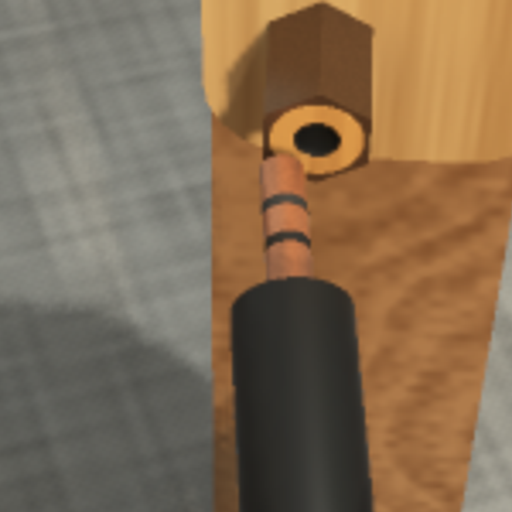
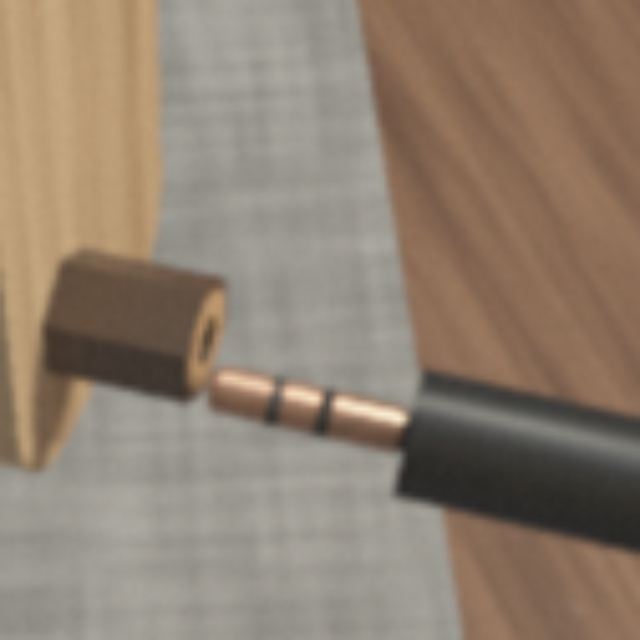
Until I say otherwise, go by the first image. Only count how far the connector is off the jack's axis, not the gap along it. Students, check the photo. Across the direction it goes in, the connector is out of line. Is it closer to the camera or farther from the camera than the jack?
Farther
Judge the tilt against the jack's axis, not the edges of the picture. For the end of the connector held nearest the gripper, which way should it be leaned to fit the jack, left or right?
left
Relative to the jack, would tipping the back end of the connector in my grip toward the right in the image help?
No
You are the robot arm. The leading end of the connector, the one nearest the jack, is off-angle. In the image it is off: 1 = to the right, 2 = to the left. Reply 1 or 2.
2
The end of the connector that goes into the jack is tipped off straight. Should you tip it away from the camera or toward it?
away
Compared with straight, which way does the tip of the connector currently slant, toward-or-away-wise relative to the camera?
Toward the camera
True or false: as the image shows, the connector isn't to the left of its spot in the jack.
False
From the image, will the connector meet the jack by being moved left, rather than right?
No
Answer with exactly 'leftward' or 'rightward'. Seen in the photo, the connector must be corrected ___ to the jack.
rightward
